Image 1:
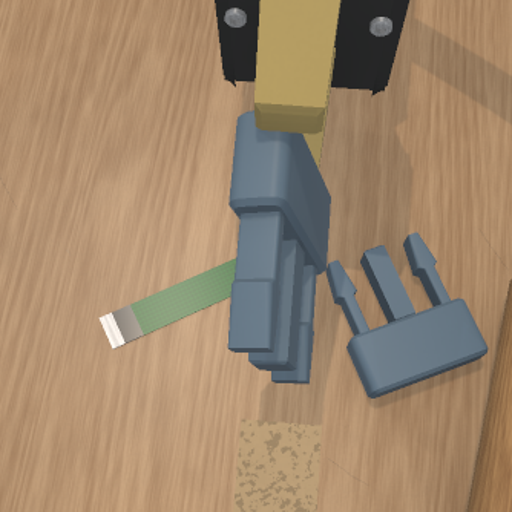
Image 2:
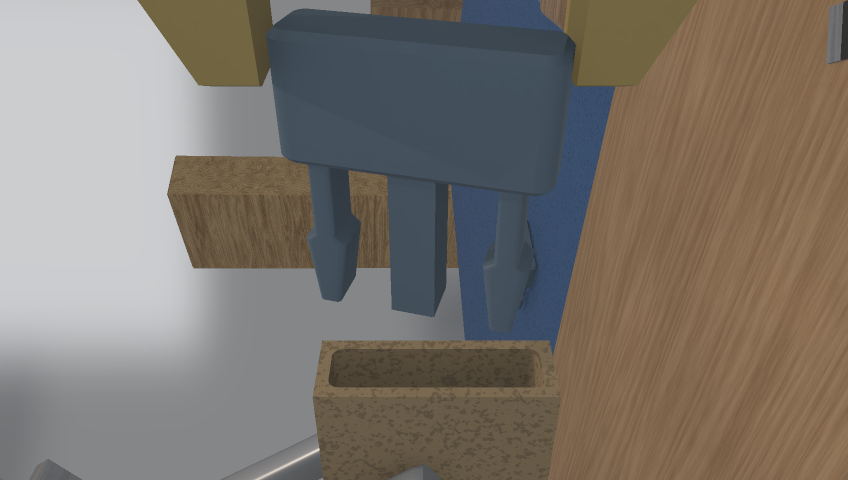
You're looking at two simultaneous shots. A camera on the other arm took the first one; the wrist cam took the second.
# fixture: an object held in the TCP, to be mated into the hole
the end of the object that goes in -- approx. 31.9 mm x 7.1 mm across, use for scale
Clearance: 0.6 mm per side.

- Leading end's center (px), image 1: (272, 367)
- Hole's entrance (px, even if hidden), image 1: (280, 435)
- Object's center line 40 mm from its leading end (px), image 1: (288, 161)
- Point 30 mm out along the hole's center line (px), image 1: (292, 274)
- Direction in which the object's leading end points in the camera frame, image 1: [-0.10, 0.97, -0.24]
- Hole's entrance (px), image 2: (436, 367)
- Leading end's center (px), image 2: (419, 300)
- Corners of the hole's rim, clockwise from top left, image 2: (332, 349), (538, 349), (546, 387), (327, 387)
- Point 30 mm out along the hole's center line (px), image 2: (438, 204)
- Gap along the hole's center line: 11.6 mm
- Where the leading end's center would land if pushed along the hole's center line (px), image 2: (419, 357)
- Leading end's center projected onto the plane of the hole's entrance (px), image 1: (267, 433)
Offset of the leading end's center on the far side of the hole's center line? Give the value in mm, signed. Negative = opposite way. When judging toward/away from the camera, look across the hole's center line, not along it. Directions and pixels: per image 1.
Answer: -2.6
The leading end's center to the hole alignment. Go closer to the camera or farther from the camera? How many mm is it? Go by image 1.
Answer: Farther, 2.6 mm
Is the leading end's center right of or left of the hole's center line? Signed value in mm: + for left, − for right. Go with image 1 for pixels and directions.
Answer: 2.3
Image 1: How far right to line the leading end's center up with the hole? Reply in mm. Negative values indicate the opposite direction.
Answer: 2.3
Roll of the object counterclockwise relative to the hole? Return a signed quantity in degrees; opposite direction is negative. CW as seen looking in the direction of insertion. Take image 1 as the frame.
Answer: -16
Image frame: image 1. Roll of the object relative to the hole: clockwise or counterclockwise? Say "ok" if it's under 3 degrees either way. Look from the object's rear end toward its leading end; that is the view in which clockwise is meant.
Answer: Clockwise
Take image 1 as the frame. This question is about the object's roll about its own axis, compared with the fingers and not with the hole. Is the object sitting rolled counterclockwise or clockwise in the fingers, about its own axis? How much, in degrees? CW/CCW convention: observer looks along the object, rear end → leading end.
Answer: Clockwise, 16 degrees
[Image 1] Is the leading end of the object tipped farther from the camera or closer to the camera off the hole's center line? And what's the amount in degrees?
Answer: 0 degrees
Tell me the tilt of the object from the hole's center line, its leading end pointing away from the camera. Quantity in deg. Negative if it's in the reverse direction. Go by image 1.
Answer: 0
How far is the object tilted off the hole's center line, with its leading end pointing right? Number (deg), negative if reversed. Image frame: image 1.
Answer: 0
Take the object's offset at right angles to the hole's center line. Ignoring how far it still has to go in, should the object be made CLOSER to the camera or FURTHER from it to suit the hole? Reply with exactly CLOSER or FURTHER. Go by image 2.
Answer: CLOSER
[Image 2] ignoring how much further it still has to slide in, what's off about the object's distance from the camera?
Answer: it's too far
